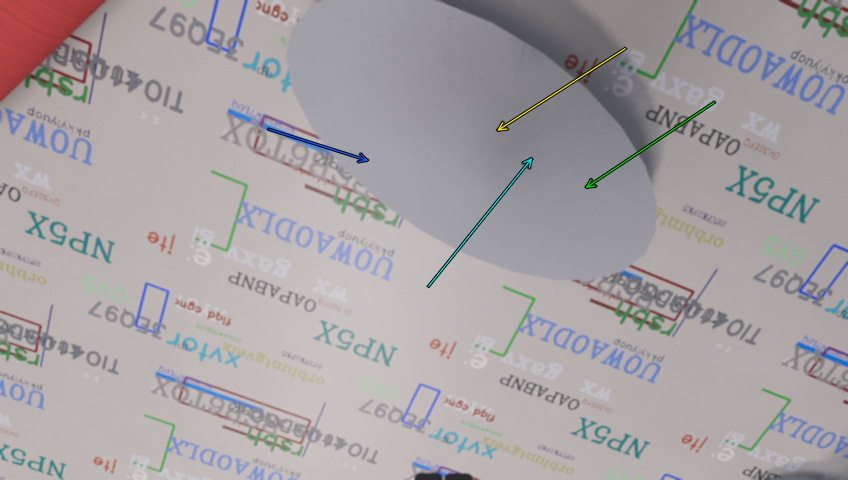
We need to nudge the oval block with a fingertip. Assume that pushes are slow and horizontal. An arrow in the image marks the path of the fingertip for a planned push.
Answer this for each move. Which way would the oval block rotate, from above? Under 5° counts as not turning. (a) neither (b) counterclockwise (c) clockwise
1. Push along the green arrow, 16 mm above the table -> c
